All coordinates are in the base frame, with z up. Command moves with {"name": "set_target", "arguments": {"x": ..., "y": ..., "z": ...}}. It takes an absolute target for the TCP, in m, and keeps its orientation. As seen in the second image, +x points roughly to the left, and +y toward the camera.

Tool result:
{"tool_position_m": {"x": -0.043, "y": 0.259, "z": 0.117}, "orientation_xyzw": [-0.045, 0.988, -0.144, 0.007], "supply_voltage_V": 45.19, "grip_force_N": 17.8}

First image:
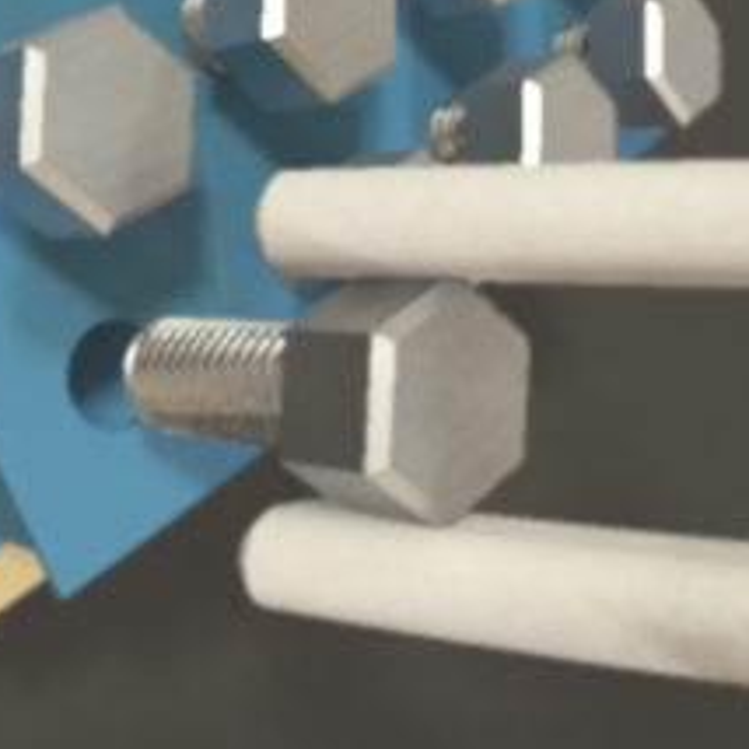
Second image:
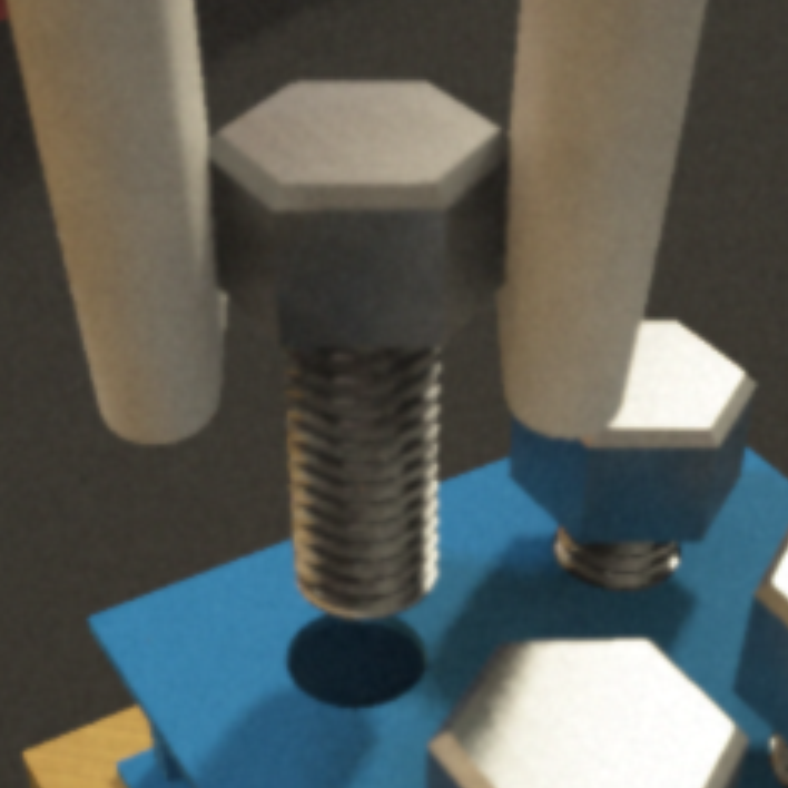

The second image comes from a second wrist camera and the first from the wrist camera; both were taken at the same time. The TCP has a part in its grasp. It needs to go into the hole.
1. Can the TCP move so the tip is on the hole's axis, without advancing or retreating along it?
{"name": "set_target", "arguments": {"x": -0.042, "y": 0.259, "z": 0.117}}
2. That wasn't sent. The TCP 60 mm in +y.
{"name": "set_target", "arguments": {"x": -0.043, "y": 0.319, "z": 0.117}}
